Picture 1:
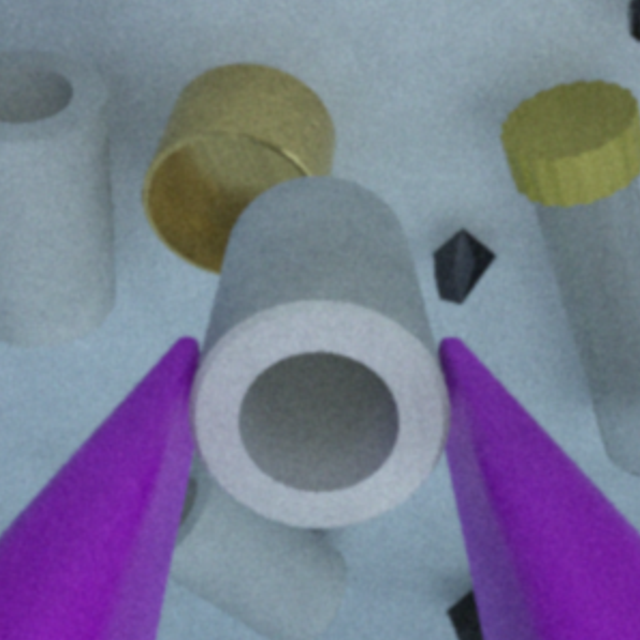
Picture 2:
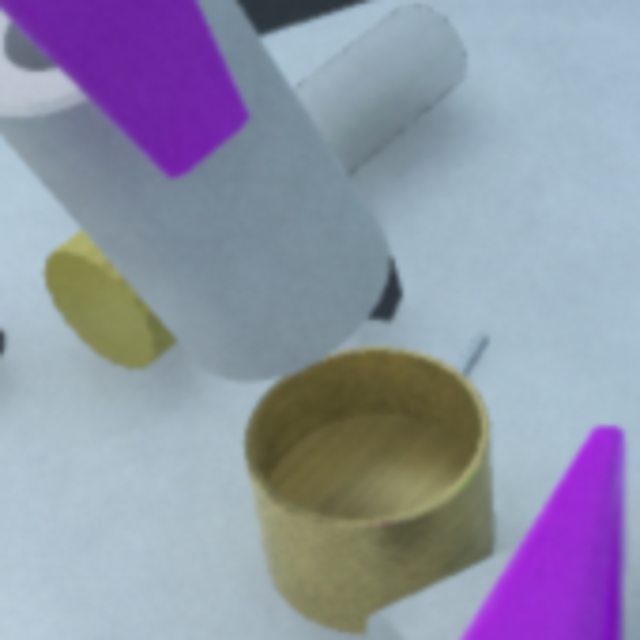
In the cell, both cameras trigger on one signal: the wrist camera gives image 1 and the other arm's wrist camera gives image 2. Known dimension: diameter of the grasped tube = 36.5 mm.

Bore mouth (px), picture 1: (232, 210)
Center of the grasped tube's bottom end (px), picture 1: (318, 264)
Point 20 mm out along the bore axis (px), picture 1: (215, 272)
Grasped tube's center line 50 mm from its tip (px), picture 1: (318, 386)
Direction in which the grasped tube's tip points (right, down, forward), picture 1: [0.04, -0.36, 0.93]
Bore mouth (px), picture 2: (367, 430)
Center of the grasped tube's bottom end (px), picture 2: (286, 288)
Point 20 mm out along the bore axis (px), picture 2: (357, 341)
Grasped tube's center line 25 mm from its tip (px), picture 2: (210, 187)
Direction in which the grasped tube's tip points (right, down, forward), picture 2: [0.32, 0.60, 0.73]
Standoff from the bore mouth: 17 mm
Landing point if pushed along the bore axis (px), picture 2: (297, 363)
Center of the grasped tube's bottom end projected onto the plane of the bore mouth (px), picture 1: (326, 211)

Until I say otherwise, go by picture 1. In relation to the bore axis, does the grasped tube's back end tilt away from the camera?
No

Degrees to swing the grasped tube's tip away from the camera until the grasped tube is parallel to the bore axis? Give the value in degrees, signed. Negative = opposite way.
-21

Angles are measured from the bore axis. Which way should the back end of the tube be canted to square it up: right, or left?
It should be canted left.

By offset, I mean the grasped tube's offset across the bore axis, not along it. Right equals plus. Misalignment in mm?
20 mm

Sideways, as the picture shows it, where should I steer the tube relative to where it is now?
Further left

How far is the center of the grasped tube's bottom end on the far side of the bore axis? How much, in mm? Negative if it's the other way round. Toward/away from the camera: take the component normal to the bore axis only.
-5

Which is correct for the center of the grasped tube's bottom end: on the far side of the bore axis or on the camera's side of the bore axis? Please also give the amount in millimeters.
Camera's side, 5 mm

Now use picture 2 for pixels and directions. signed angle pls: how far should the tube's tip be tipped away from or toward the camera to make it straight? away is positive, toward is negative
-4°
